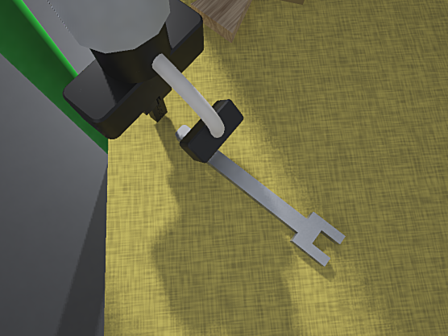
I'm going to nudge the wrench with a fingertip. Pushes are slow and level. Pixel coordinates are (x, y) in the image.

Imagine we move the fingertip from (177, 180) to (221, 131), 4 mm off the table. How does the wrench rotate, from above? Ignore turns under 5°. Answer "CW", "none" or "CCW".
CW
